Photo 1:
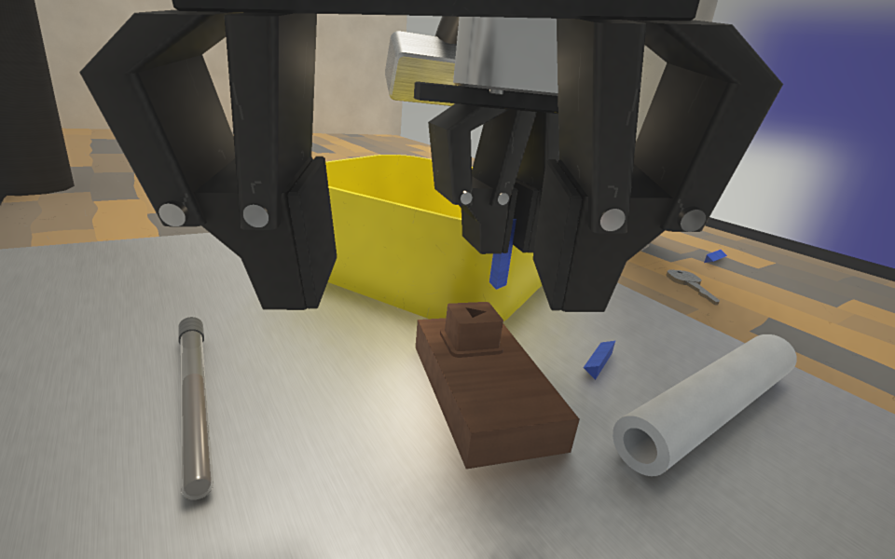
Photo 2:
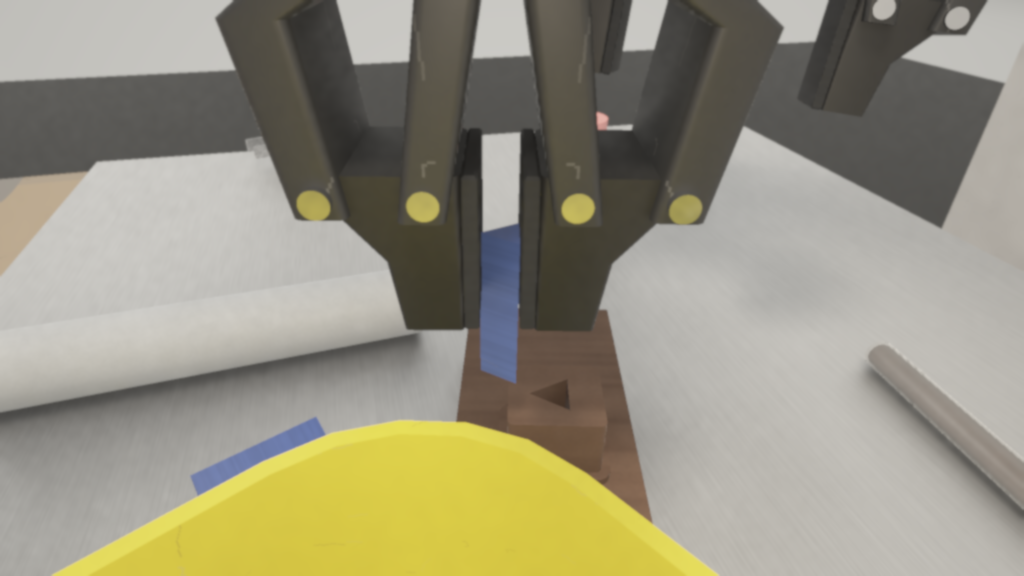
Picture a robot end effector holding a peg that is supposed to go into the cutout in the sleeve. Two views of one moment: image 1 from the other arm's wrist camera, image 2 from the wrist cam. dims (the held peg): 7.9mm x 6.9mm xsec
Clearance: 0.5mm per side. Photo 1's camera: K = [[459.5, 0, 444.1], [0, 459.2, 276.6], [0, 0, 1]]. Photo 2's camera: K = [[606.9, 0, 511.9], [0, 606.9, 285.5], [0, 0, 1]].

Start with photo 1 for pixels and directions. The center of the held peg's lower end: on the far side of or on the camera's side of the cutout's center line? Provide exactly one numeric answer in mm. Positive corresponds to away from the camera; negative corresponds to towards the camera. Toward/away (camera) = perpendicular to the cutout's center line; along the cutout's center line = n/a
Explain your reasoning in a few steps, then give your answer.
Photo 1: tip at (497,285), cutout at (474,312)
Photo 2: tip at (503,369), cutout at (555,393)
Let g be the gap along the axis, d the offset away from photo 1's camera, and s the offset to the right in photo 1
s ≈ 8.1 mm
In photo 1 it looks 13.1 mm out along the axis: 0.89 g + 0.45 d - 0.01 s = 13.1
In photo 2 it looks 3.8 mm out along the axis: 0.75 g - 0.63 d + 0.22 s = 3.8
Solving: g = 10.3 mm, d = 9.0 mm
Final answer: 9.0
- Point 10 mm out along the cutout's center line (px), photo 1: (477,291)
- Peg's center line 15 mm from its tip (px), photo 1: (501,254)
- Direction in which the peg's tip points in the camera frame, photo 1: [-0.09, 0.92, 0.39]
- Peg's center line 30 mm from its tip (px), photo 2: (506,235)
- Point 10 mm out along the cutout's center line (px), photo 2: (558,357)
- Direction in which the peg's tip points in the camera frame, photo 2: [-0.02, 0.84, 0.54]
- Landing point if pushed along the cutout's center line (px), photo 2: (503,408)
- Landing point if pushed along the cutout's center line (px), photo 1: (494,306)

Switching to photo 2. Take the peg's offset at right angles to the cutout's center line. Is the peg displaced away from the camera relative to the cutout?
No

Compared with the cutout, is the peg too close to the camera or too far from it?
Too close

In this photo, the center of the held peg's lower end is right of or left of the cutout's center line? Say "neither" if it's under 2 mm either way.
Left

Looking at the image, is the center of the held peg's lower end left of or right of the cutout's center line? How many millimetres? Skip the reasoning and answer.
Left, 10.8 mm
